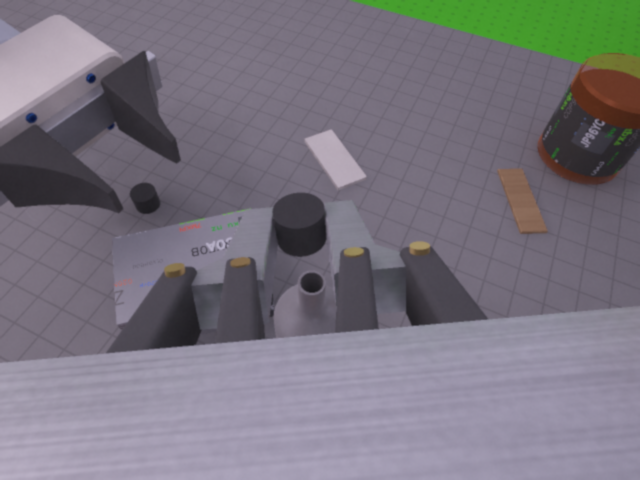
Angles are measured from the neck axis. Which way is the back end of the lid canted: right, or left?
It's canted left.
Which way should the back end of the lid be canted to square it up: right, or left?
It should be canted right.
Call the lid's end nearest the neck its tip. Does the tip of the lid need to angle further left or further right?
Further left
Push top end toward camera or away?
toward
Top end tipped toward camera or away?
away
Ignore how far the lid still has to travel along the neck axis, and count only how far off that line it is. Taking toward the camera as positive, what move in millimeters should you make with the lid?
-2 mm
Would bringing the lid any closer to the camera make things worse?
Yes
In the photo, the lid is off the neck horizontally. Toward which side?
The left side
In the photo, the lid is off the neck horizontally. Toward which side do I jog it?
The right side
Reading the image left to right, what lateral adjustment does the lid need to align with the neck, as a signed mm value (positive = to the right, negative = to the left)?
+4 mm
